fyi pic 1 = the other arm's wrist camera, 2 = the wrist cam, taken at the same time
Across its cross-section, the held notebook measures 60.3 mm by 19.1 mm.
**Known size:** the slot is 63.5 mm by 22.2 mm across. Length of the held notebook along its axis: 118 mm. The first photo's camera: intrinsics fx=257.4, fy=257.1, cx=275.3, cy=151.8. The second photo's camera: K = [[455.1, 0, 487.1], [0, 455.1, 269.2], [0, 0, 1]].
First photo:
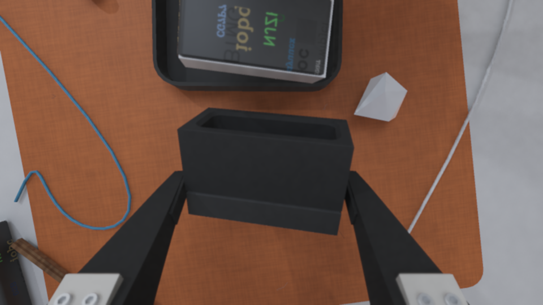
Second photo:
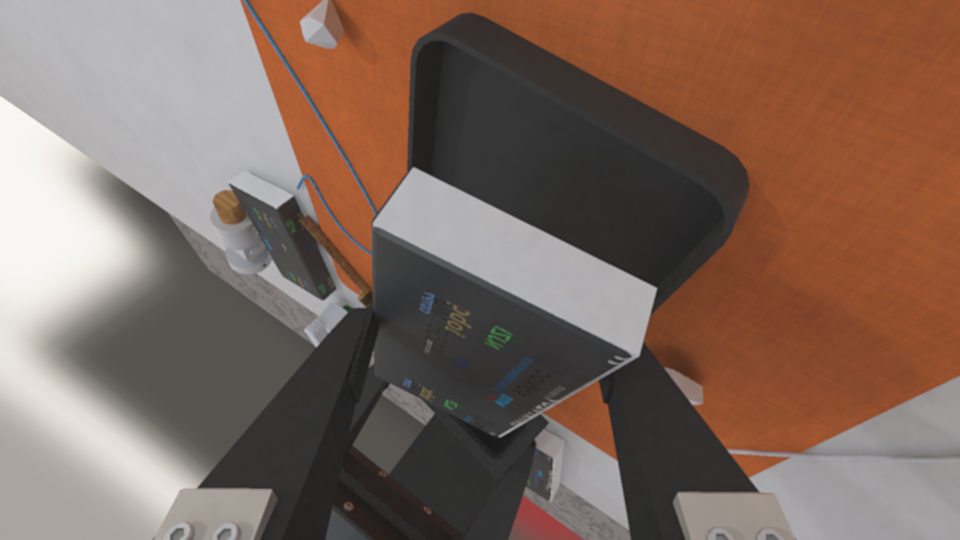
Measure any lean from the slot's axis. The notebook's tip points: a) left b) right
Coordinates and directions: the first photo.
a
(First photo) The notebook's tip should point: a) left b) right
b
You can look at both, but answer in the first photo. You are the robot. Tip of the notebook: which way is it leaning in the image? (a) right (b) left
b
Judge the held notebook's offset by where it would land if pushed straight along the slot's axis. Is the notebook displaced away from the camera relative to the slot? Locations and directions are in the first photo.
No
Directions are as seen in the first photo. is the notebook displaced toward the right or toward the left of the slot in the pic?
toward the left
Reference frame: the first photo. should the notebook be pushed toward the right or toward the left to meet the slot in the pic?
toward the right
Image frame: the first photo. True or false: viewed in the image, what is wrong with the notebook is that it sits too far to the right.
False
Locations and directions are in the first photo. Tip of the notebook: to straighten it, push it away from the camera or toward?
Away
